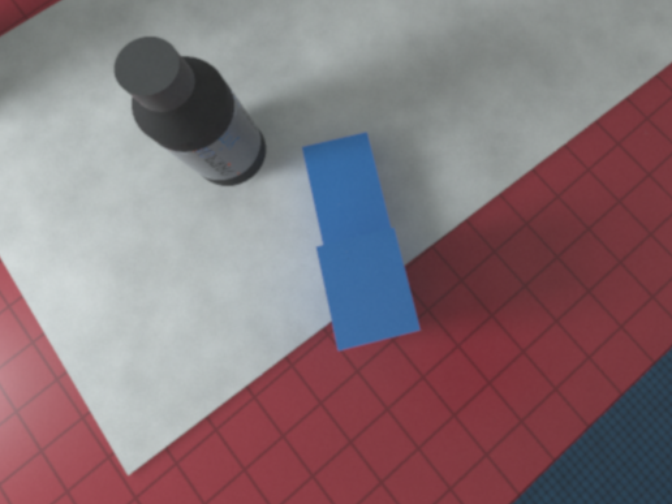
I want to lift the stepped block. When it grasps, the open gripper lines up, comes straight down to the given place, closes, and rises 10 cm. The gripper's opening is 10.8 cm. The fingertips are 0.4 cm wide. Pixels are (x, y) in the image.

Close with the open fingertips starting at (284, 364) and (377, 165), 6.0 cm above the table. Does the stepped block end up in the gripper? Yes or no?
No
